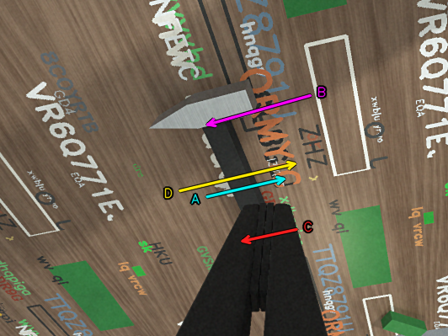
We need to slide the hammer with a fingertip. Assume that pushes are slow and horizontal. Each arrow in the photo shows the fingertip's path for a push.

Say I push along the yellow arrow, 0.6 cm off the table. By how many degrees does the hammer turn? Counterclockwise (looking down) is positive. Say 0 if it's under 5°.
46
